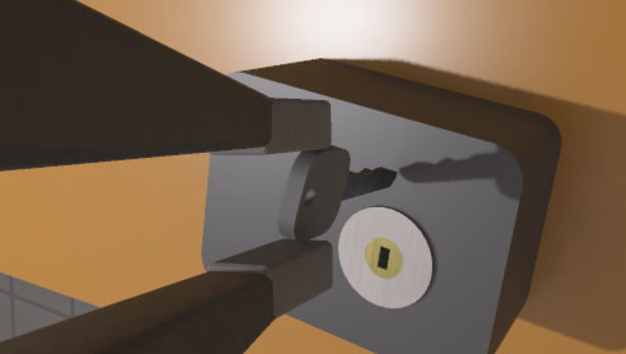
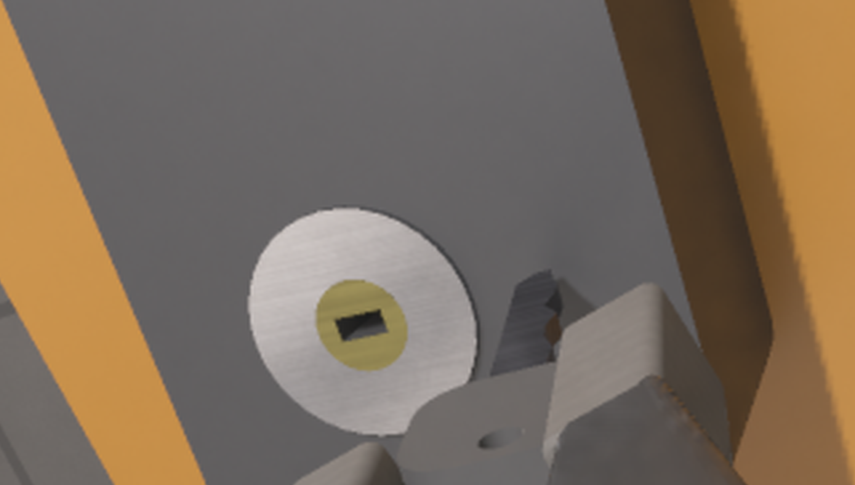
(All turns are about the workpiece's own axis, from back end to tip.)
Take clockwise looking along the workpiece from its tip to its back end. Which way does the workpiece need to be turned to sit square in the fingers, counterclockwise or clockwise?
clockwise
